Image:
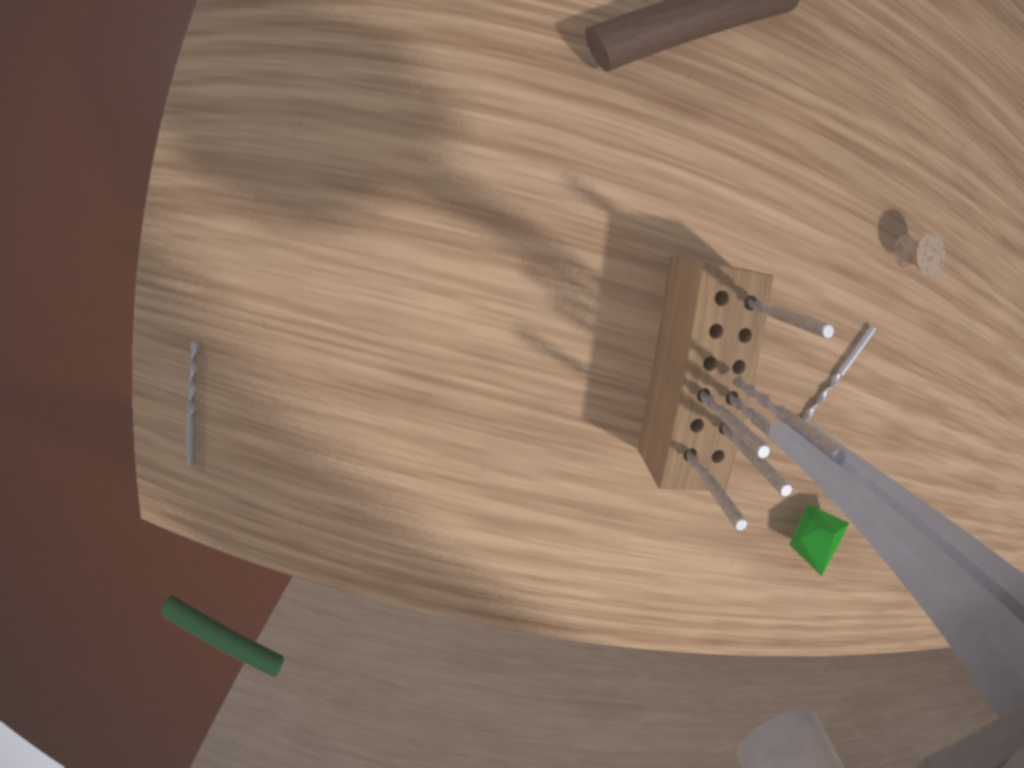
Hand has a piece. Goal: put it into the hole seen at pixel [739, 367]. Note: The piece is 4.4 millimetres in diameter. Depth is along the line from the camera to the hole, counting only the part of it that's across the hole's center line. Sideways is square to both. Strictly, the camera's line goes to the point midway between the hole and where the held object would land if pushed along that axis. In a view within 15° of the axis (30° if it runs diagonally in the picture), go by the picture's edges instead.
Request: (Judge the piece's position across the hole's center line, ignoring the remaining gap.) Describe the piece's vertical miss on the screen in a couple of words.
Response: Too far down
